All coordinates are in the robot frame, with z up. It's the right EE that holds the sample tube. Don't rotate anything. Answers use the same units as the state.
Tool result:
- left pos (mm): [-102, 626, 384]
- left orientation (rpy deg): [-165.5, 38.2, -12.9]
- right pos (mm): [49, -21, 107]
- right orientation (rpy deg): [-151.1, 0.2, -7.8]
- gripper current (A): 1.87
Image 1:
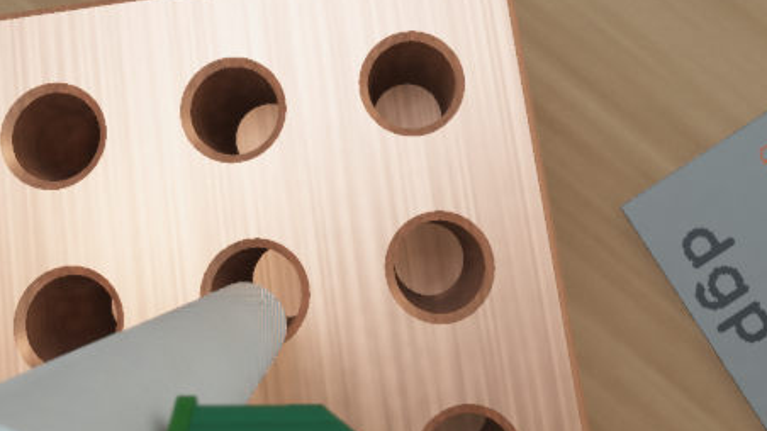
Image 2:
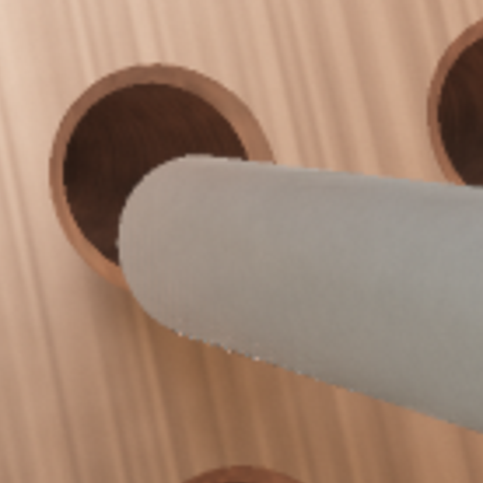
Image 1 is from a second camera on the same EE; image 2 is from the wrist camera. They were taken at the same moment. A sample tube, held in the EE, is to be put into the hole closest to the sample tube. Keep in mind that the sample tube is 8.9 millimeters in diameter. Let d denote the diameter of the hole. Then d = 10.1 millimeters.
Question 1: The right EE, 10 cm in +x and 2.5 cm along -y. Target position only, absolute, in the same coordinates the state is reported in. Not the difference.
[149, -46, 107]
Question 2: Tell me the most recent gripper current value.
1.87 A
